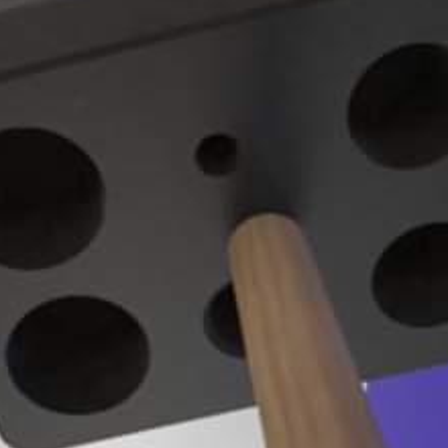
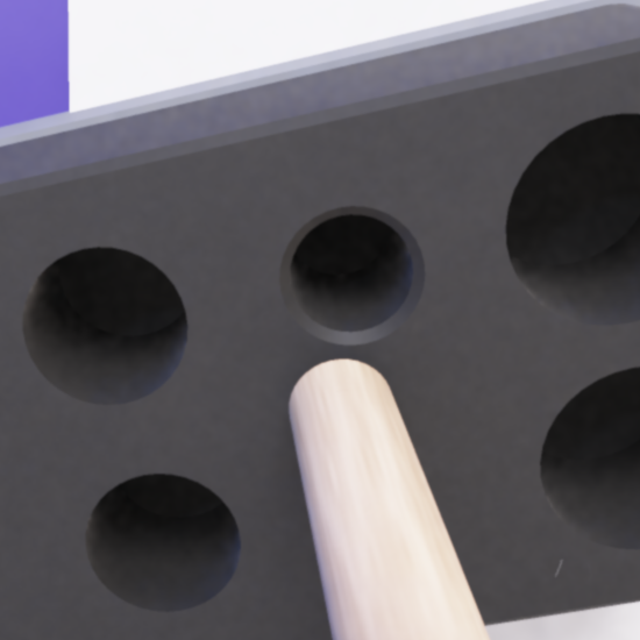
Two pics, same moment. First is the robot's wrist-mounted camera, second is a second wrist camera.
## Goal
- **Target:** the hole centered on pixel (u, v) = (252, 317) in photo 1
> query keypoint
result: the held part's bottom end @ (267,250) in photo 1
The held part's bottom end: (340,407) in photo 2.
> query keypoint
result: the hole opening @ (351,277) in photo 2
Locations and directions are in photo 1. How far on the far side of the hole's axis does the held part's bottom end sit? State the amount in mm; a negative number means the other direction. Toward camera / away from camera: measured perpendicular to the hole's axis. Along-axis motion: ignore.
-15

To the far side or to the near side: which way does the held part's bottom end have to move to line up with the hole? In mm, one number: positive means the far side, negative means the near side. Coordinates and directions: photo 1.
15
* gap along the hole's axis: 4 mm
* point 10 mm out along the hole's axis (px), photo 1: (262,348)
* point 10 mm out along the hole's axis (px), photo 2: (357,299)
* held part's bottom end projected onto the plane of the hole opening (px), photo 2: (338,394)
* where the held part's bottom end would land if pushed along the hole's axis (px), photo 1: (263,238)

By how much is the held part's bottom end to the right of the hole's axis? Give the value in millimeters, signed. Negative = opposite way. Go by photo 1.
6

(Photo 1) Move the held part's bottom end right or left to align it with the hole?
left
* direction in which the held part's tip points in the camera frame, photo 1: [0.02, -0.39, 0.92]
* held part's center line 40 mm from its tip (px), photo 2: (390,577)

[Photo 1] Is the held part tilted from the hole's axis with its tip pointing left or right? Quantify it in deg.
right, 2°

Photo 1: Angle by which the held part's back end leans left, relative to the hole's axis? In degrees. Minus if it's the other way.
2

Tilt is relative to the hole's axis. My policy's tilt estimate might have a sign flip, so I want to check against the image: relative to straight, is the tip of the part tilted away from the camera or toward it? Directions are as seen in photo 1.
The tip is tilted away from the camera.

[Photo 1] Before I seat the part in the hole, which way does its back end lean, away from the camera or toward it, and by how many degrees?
Toward the camera, by 4 degrees.

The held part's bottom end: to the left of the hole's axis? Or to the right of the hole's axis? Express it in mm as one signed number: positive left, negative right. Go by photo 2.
5

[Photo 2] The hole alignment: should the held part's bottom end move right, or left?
right
